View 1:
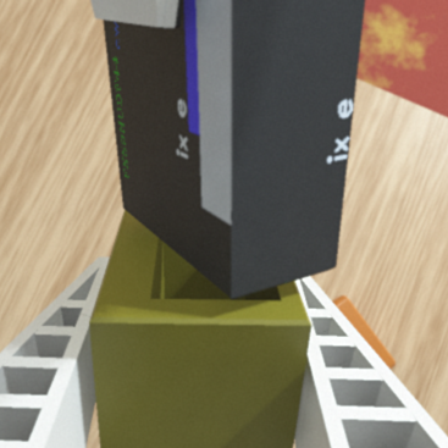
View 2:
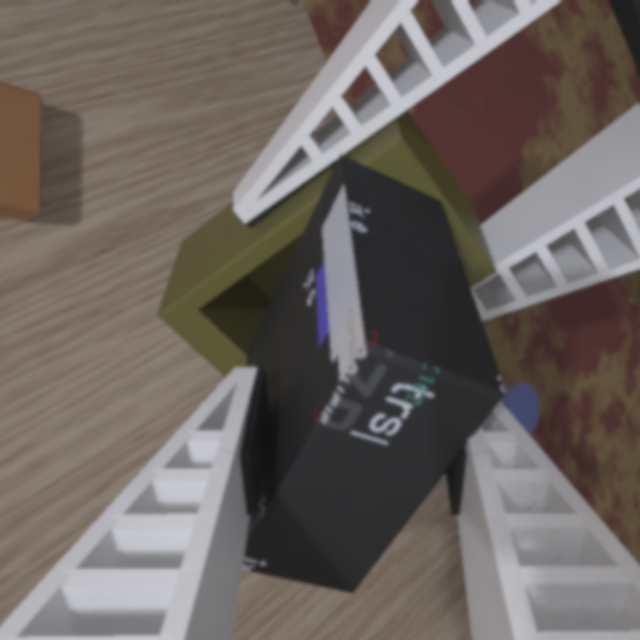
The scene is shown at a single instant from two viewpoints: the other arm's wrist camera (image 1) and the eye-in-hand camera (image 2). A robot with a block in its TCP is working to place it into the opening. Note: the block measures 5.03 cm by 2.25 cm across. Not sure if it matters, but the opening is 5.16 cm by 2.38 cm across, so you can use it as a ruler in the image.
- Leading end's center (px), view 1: [215, 238]
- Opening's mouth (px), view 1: [211, 242]
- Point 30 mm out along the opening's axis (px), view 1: [217, 101]
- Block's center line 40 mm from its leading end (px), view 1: [212, 27]
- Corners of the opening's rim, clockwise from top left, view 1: [163, 202], [252, 204], [281, 300], [150, 298]
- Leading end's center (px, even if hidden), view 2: [338, 277]
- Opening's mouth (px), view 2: [321, 284]
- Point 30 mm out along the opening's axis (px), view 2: [320, 362]
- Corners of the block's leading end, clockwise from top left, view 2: [342, 158], [433, 200], [334, 372], [253, 345]
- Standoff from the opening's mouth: 3.3 mm
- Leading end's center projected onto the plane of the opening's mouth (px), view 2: [338, 269]
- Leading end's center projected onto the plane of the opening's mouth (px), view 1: [215, 252]

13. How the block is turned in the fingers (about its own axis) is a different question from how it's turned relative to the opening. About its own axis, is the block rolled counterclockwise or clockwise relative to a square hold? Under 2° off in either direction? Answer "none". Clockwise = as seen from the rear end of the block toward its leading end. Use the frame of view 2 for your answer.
Clockwise

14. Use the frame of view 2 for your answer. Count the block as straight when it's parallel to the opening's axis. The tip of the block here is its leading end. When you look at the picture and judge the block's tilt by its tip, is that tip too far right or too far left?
The tip is too far left.

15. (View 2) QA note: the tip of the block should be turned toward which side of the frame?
Right

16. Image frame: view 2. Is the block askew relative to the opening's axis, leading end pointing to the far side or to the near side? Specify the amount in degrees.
Near side, 2°

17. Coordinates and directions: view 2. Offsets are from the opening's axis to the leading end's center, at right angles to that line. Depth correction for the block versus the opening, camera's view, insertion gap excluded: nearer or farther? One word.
farther

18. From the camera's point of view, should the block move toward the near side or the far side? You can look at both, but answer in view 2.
Toward the far side.

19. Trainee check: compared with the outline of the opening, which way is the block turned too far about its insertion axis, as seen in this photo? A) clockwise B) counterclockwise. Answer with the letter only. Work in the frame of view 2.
B

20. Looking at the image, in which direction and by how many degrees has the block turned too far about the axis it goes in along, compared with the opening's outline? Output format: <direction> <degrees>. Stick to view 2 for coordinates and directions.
counterclockwise 27

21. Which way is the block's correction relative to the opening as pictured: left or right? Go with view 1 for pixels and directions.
Left

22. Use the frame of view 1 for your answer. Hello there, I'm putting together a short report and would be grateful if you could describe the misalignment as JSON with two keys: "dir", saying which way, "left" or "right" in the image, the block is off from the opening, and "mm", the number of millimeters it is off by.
{"dir": "right", "mm": 0.9}
